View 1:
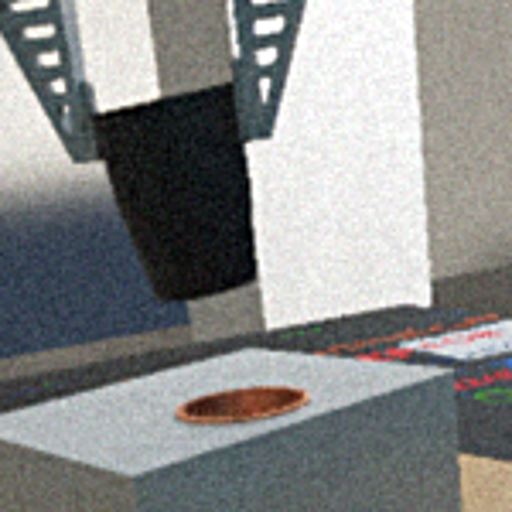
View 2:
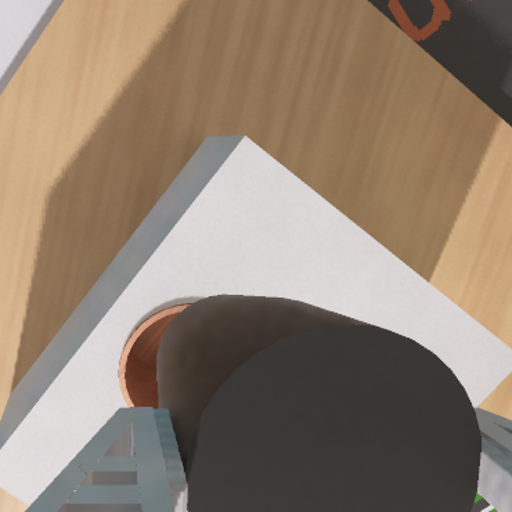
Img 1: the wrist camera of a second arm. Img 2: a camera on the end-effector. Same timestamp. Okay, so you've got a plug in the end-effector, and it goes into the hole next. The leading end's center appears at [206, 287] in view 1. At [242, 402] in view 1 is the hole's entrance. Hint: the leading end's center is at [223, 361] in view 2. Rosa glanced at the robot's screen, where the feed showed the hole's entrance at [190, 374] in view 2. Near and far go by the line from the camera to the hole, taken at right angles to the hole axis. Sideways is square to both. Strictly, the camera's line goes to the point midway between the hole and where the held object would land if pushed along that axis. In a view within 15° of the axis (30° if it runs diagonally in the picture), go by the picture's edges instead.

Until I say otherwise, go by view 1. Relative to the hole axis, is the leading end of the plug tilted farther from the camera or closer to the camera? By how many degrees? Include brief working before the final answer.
If it were straight, the plug would be seen about 84° from end-on
It's seen about 80° from end-on
Its tail end leans 84 - 80 = 4° closer to the camera, so its leading end points farther from the camera
=> farther, 4 degrees
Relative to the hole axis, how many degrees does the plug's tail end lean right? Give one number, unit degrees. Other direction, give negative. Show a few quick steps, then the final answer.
Leading end at [206, 287]
30 mm back along its center line: [171, 135]
If it were straight, that would be at [186, 133]
The difference has a component of 15.1 px left
At about 5.13 px/mm, that's 15.1 / 5.13 = 2.9 mm
Its tail end leans asin(2.9 / 30) = 6° that way, so its leading end points right
=> -6
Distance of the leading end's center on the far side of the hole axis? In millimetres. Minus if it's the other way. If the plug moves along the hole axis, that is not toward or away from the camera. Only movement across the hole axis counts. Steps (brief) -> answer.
View 1: leading end at [206, 287], hole at [242, 402]
View 2: leading end at [223, 361], hole at [190, 374]
Let g be the gap along the axis, d the offset away from view 1's camera, and s the offset to the right in view 1
s ≈ -4.5 mm
In view 1 it looks 24.2 mm out along the axis: 0.97 g + 0.22 d = 24.2
In view 2 it looks -0.2 mm out along the axis: 0.42 g + 0.91 d - 0.08 s = -0.2
Solving: g = 28.0 mm, d = -13.5 mm
=> -13.5
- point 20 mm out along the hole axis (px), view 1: [231, 314]
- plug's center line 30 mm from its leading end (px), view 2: [304, 442]
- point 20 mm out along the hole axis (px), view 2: [207, 419]
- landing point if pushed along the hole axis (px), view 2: [195, 309]
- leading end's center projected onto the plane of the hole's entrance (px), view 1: [224, 418]
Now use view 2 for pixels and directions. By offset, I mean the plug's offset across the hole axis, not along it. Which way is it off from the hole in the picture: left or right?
Right
